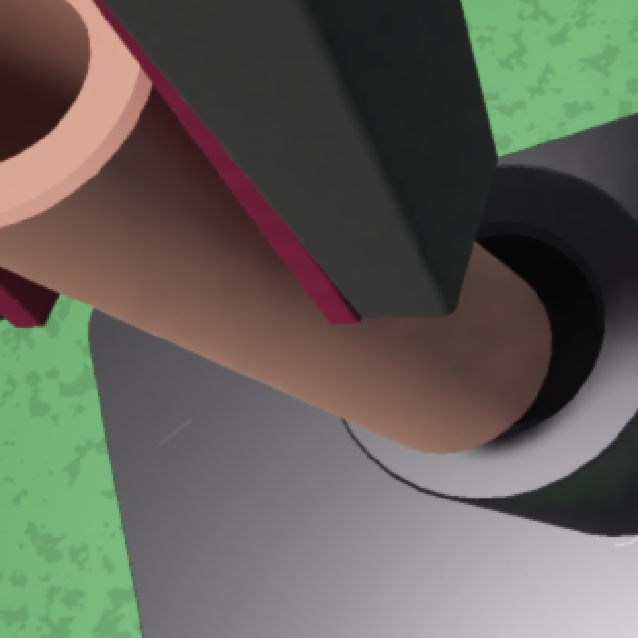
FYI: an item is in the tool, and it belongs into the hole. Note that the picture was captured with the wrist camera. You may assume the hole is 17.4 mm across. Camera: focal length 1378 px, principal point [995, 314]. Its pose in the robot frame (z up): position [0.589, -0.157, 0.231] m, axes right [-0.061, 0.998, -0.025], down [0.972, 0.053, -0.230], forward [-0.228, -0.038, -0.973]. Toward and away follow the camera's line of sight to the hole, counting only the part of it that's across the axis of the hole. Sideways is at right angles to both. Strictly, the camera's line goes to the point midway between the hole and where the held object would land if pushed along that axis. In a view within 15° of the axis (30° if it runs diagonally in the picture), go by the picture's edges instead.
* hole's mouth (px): [495, 327]
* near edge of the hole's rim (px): [579, 372]
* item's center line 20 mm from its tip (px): [317, 272]
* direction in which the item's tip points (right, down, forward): [0.10, 0.32, 0.94]
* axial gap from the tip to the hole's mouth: 5 mm
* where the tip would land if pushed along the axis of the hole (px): [478, 367]
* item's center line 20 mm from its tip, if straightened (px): [336, 297]
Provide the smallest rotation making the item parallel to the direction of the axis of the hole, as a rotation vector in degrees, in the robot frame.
[-5, 5, 0]
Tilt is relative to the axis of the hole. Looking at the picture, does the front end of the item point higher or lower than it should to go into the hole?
lower
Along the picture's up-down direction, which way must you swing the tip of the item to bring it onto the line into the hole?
Upward
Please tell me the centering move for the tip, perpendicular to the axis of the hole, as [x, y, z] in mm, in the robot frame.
[-3.6, 1.0, 0.0]
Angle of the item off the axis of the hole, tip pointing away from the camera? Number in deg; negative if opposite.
-6
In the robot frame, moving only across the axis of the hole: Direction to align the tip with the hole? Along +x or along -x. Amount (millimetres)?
4 mm -x
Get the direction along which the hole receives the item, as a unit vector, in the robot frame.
[0.00, 0.00, -1.00]
